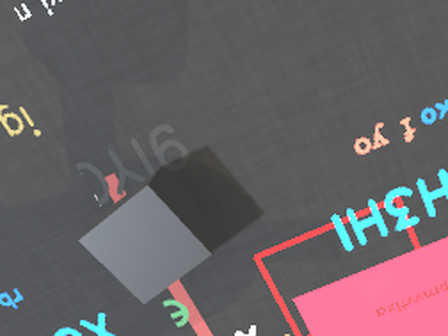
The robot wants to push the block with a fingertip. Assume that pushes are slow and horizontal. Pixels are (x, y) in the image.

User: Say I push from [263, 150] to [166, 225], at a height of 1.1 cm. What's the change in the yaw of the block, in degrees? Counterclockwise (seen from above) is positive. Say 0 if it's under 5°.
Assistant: 0
